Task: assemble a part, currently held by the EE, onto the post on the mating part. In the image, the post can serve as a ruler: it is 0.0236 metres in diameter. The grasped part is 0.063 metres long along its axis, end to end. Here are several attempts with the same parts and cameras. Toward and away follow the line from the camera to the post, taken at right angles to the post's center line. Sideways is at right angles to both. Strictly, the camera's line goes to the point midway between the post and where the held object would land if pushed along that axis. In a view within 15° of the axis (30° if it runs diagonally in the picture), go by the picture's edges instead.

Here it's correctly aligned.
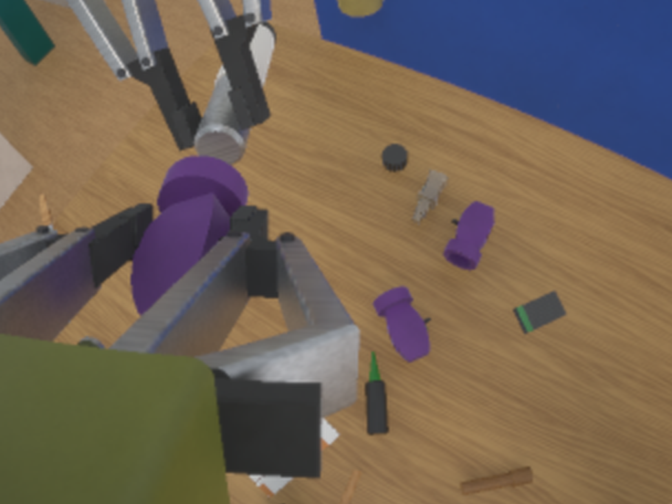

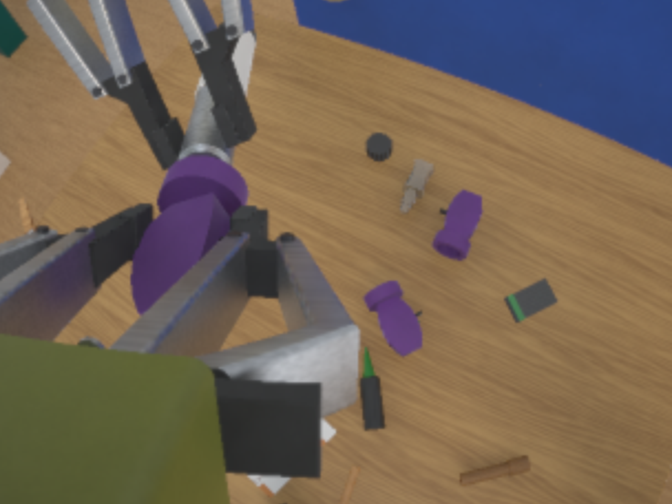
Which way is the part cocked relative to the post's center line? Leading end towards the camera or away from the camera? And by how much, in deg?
away, 2°
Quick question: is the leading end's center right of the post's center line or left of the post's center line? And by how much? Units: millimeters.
right, 3 mm
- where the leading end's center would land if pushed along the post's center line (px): (210, 168)
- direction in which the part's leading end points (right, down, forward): [0.02, -0.68, 0.73]
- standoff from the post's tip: 12 mm

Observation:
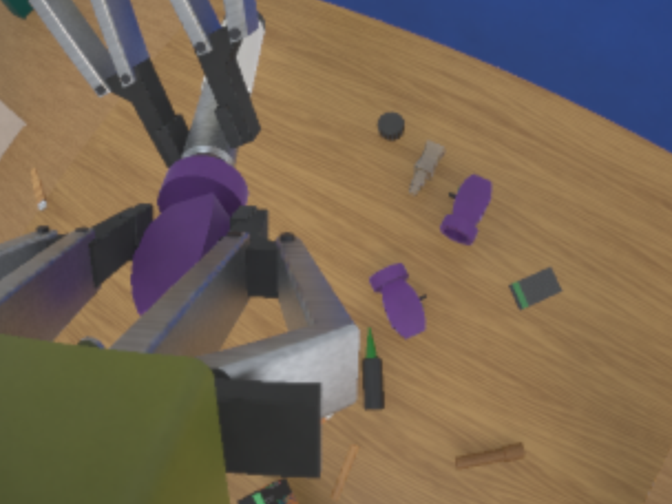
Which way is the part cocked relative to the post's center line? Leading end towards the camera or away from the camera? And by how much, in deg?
away, 7°
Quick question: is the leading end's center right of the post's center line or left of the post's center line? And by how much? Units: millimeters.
right, 1 mm
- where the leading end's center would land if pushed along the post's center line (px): (211, 165)
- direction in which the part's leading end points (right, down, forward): [0.02, -0.68, 0.73]
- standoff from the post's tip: 13 mm

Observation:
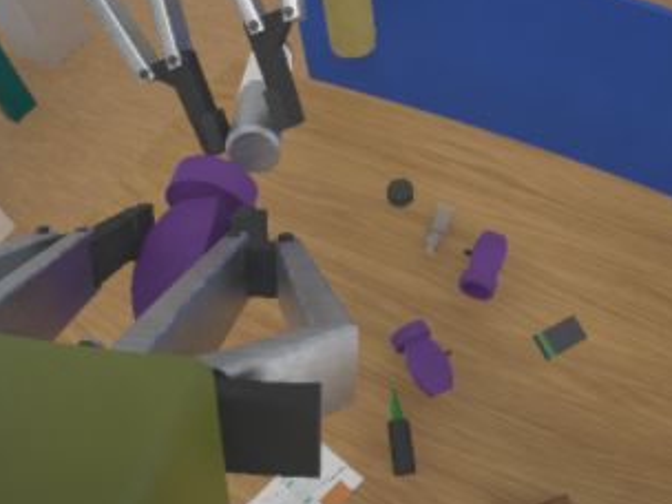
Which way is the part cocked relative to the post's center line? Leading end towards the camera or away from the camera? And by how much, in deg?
towards, 20°
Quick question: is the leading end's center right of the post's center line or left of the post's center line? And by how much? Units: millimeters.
left, 11 mm
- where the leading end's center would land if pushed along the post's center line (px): (221, 164)
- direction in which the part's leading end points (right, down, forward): [0.17, -0.79, 0.58]
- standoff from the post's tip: 14 mm

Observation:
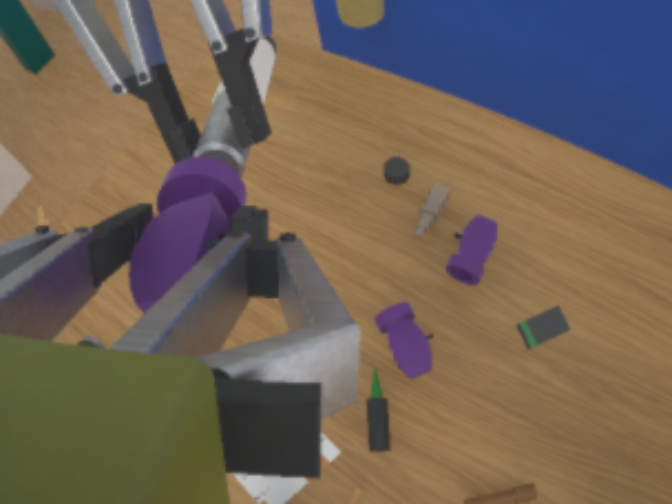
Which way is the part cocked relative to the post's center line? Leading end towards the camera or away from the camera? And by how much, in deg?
away, 5°
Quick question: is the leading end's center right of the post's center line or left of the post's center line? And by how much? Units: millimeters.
left, 2 mm
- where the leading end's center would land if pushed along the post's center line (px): (212, 167)
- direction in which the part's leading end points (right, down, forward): [0.00, -0.61, 0.80]
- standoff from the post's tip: 16 mm

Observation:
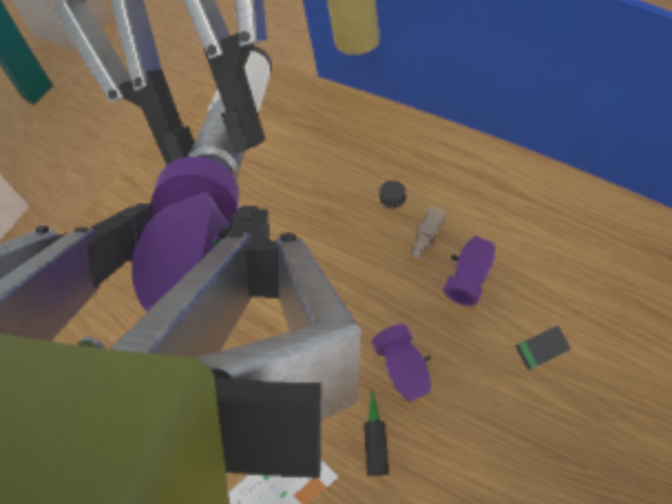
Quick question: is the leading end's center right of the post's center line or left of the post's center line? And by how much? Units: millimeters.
left, 3 mm
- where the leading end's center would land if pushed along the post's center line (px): (204, 172)
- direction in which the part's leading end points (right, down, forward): [-0.09, -0.61, 0.78]
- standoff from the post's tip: 14 mm

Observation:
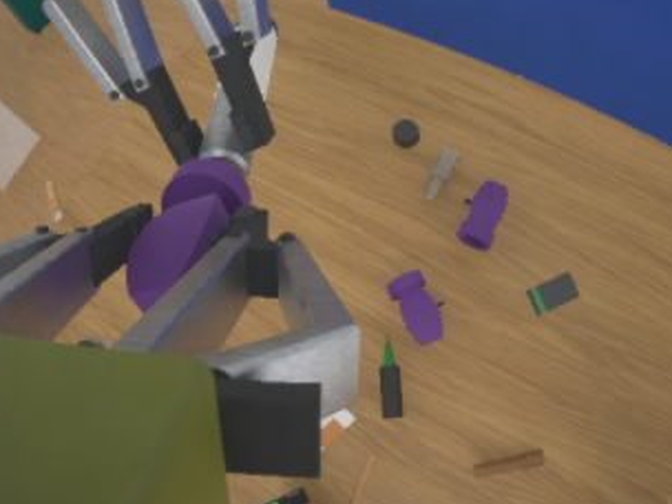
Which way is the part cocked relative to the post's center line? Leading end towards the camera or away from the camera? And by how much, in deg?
away, 14°
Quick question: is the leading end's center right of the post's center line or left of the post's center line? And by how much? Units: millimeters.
left, 3 mm
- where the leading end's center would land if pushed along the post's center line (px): (215, 172)
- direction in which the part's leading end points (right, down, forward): [0.06, -0.55, 0.83]
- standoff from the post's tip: 13 mm

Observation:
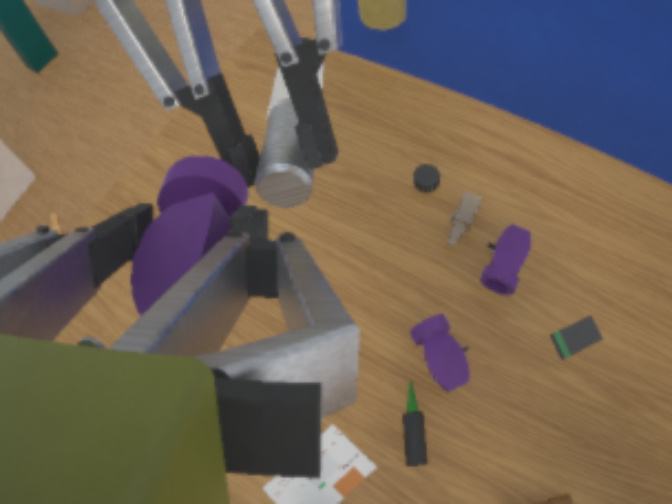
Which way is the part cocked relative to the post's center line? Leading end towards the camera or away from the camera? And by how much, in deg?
towards, 1°
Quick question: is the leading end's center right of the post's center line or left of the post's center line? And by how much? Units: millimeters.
left, 30 mm
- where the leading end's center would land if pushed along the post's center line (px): (206, 188)
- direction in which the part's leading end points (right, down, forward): [0.02, -0.68, 0.73]
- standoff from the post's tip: 0 mm
